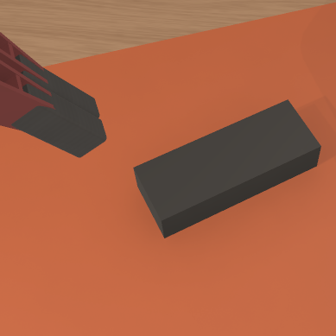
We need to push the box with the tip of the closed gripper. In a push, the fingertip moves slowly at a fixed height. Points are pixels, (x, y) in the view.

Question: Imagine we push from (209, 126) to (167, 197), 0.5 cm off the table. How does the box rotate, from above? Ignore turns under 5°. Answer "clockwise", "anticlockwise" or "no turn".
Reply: anticlockwise
